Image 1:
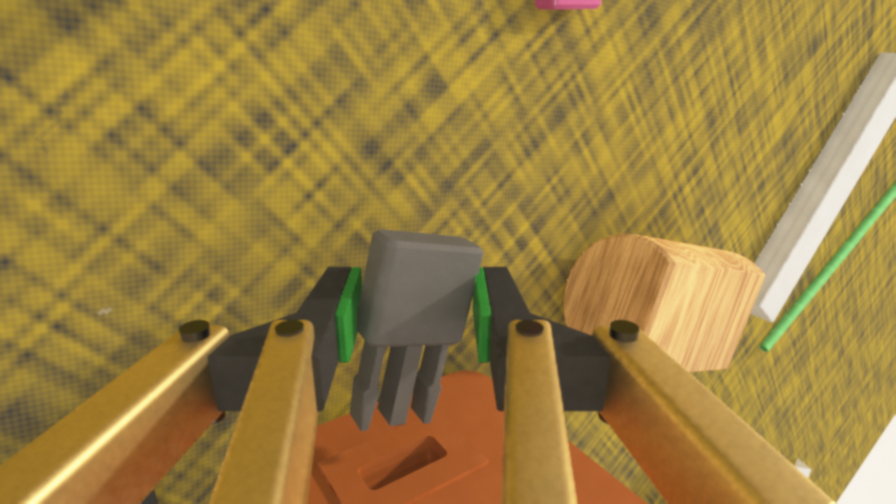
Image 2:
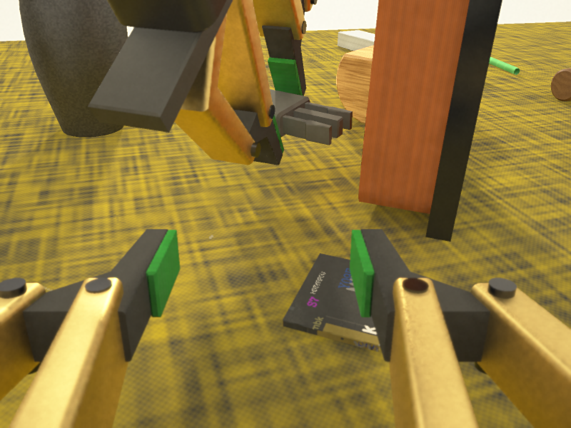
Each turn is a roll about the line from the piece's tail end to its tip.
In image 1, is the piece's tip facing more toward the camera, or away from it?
Away
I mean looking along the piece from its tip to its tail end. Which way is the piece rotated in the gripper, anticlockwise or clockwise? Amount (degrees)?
29° clockwise
